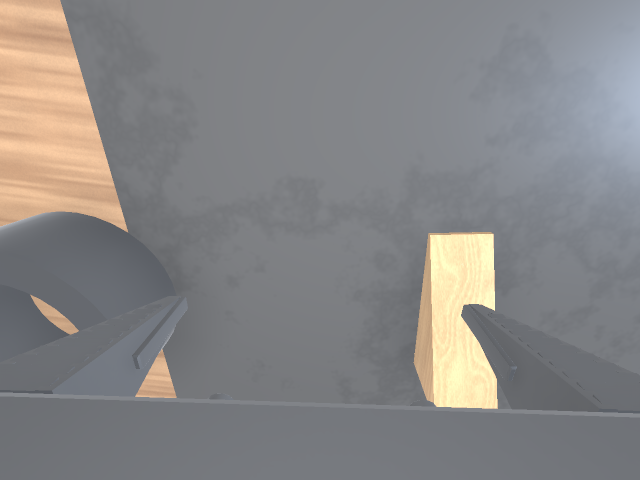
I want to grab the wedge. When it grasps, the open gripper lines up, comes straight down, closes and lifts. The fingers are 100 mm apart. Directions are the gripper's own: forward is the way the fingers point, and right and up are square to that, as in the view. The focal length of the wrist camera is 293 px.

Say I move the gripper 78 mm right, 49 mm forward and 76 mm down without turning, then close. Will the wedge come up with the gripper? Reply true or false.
true

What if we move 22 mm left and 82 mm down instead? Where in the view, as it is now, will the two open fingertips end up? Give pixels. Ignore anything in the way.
(169, 447) and (380, 455)

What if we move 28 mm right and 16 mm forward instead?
(272, 281) and (515, 288)

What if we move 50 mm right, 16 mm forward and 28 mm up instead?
(326, 220) and (594, 226)

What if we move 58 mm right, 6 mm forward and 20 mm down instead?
(341, 337) and (589, 345)

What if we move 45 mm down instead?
(204, 391) and (440, 399)

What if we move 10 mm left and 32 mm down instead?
(175, 367) and (421, 375)

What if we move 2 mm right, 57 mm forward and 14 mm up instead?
(235, 217) and (425, 222)
